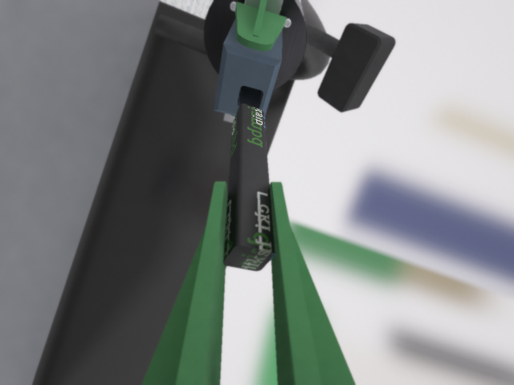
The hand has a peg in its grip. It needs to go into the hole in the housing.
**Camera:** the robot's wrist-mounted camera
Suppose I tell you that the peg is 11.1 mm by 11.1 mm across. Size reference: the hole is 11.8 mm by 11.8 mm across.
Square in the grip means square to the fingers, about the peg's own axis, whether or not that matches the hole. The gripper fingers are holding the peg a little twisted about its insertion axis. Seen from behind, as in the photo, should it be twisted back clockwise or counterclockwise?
Counterclockwise
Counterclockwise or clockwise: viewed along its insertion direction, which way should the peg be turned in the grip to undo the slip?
It should be turned counterclockwise in the grip.
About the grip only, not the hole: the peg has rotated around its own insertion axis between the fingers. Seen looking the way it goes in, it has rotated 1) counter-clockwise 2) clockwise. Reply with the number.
2
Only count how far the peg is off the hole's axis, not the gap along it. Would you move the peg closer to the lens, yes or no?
No
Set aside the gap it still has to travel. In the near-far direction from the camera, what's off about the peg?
It's too near the camera.
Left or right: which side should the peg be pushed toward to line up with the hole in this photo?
left
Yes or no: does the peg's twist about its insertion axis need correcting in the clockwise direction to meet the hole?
No
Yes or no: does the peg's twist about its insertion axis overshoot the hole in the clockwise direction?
Yes
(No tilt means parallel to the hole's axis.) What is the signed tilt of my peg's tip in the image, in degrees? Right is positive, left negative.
-6°
